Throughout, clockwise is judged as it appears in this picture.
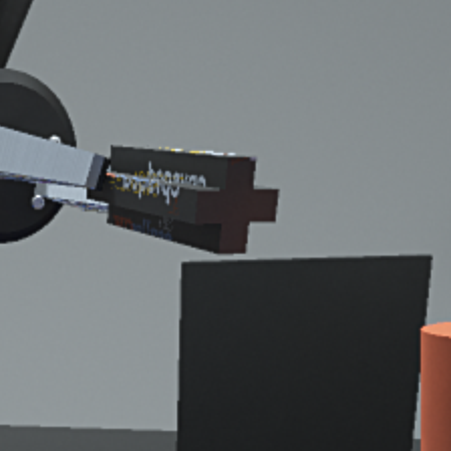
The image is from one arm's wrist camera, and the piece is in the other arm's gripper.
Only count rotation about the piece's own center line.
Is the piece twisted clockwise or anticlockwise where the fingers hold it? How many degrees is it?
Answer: Anticlockwise, 16.5°
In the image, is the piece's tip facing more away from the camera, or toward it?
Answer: Toward
